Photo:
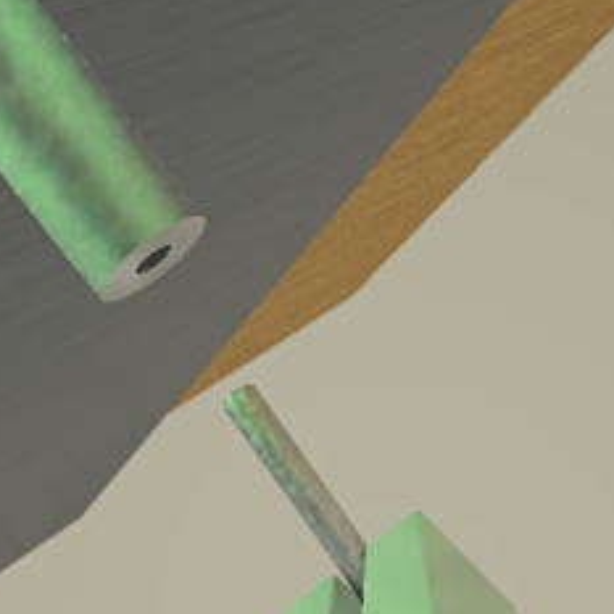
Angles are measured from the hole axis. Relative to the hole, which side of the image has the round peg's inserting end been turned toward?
Right
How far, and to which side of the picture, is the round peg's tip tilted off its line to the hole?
2.7° to the right
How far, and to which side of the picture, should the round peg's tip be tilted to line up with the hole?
2.7° to the left
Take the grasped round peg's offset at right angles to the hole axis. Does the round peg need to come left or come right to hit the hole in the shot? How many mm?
Right, 2 mm
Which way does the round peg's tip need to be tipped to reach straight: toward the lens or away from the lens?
Toward the lens, by 5.4°.
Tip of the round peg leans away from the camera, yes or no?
Yes
